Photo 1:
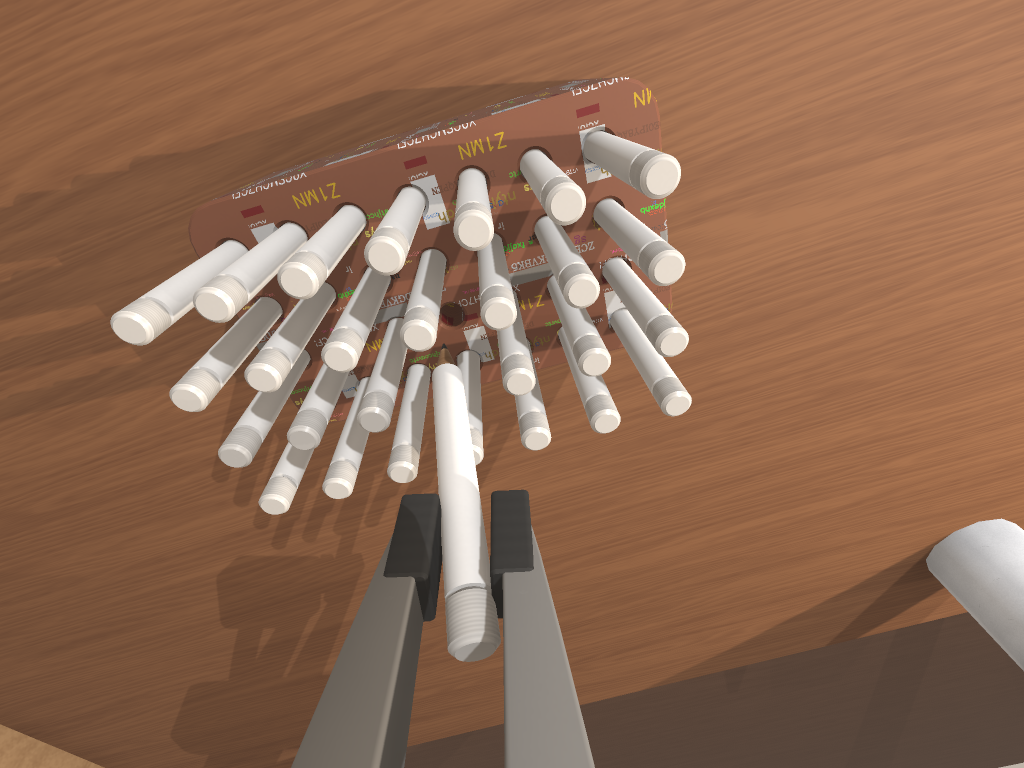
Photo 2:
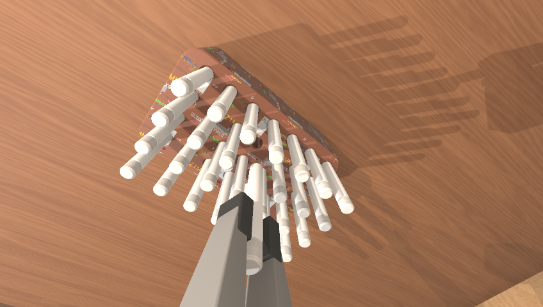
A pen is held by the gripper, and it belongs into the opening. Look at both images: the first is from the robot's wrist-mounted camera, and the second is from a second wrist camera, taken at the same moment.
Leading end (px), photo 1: (443, 344)
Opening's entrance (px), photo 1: (451, 316)
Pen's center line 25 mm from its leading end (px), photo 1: (449, 394)
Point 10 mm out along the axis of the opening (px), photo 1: (451, 329)
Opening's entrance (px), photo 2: (257, 143)
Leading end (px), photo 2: (257, 159)
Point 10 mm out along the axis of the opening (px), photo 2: (257, 149)
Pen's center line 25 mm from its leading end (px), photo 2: (256, 175)
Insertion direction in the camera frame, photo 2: [-0.03, -0.46, 0.89]
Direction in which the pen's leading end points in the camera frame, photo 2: [-0.03, -0.35, 0.94]
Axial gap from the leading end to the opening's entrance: 0.0221 m
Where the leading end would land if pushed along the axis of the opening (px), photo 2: (258, 145)
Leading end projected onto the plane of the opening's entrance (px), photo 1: (446, 314)

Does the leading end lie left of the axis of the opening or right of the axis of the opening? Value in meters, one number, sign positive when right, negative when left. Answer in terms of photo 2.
0.0006

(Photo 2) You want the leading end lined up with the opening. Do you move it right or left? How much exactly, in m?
0.0006 m left

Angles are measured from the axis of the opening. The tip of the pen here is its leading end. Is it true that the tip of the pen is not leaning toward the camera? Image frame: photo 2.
Yes

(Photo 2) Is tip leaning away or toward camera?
away

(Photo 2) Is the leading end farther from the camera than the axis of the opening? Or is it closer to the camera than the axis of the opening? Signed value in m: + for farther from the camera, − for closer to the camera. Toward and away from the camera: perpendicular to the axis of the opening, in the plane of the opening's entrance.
0.0018

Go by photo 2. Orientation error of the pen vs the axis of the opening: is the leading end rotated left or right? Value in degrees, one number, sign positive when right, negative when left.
0

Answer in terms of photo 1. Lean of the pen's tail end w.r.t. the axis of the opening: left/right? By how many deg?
6° right
